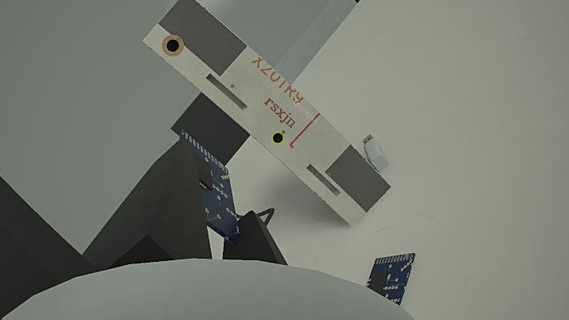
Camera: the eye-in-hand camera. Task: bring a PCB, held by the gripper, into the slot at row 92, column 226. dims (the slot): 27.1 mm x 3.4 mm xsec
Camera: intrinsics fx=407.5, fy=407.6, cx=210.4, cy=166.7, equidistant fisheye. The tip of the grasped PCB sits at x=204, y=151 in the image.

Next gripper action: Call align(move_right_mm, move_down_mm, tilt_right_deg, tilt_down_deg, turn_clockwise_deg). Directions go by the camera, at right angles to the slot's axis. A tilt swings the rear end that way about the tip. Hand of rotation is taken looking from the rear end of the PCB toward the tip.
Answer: align(12.2, -14.1, -4, -21, -6)
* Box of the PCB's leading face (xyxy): [179, 129, 227, 171]
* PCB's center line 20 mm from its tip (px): x=208, y=185
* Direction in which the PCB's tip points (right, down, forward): [-0.08, -0.61, 0.79]
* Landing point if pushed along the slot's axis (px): x=204, y=118
